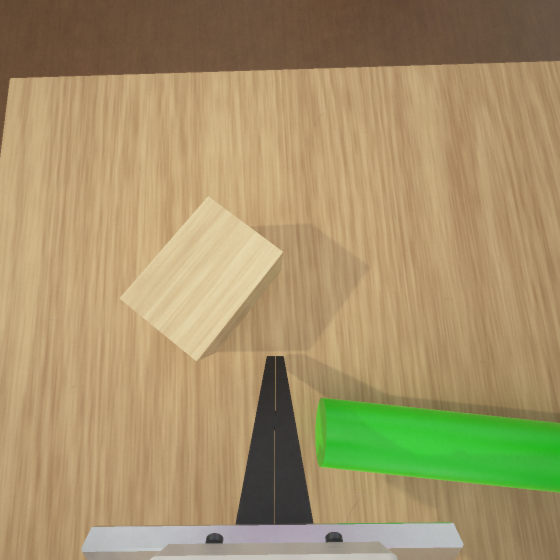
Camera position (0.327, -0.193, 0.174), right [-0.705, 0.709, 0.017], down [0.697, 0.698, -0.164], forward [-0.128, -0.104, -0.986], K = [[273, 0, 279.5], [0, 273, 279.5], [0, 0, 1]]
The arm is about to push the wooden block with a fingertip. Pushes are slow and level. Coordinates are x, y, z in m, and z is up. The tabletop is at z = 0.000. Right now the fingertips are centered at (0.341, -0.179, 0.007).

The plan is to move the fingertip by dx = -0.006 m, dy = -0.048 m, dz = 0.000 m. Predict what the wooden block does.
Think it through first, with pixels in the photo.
The push goes from (275, 360) to (226, 295).
In the photo, it goes mostly up.
The center of mass is at (213, 282). Projected to the push's height, it's at (219, 286).
The push's line passes through the center of mass.
Pushing up, through the center of mass, slides it with almost no turn.
Answer: It slides along with almost no turn.
